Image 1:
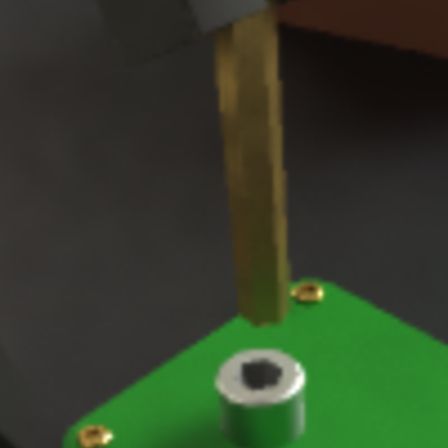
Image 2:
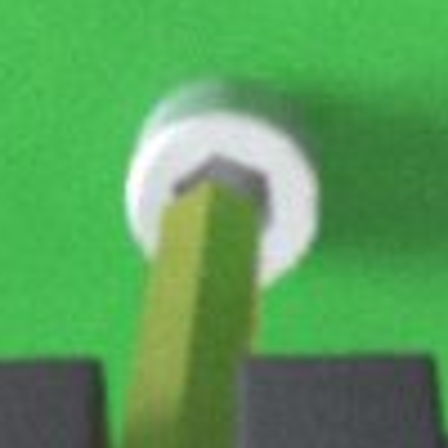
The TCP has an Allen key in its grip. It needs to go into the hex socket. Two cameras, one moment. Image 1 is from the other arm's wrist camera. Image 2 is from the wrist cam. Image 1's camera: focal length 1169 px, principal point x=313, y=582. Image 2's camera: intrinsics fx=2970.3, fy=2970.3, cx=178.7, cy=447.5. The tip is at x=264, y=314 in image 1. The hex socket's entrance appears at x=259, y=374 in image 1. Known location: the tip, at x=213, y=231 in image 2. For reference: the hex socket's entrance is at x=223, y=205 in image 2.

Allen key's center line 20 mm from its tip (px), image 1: x=255, y=180
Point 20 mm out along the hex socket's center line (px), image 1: x=249, y=257
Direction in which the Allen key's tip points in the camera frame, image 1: [0.03, 0.65, 0.76]
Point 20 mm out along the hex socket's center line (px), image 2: x=214, y=305
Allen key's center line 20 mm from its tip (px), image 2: x=199, y=345
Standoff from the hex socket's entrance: 1.2 cm
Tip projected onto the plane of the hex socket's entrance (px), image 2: x=218, y=176
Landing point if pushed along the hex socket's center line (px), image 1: x=269, y=380
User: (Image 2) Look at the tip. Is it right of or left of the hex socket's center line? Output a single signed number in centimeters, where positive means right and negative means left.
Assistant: 0.0
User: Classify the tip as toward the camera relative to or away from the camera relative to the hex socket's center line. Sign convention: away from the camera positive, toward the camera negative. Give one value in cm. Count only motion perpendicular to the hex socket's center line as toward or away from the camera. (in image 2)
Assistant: -0.2
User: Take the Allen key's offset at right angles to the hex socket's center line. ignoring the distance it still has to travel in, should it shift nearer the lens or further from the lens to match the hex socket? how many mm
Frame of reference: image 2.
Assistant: further from the lens, 2 mm
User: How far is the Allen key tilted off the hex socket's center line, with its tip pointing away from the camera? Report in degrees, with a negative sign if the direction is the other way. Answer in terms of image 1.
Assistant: -1
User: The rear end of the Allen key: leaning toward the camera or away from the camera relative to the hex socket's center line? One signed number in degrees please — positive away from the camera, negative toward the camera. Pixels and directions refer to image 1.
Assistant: 1
